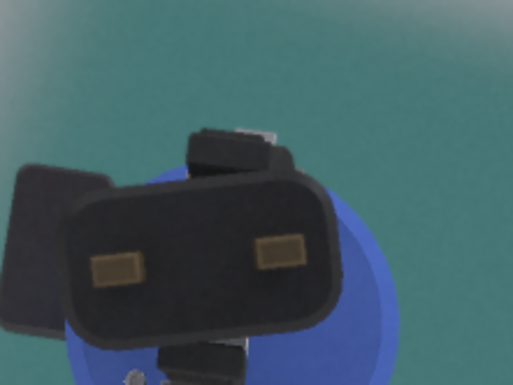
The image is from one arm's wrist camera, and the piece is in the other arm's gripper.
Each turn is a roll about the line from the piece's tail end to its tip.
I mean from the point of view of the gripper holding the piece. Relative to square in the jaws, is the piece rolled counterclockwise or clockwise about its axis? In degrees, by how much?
Clockwise, 14°
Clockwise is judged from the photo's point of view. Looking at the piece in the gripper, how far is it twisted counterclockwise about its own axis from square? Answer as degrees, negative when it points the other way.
14
